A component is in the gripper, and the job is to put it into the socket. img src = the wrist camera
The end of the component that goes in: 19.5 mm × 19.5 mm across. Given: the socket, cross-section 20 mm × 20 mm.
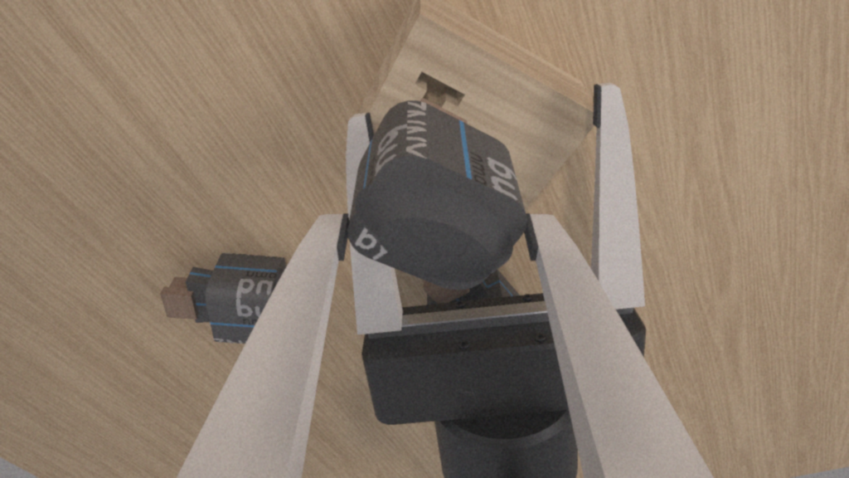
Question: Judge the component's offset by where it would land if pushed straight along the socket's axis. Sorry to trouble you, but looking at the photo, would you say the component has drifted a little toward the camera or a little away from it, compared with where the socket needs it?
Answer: away
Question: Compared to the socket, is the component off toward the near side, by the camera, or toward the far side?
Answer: Toward the far side, 2.9 mm.
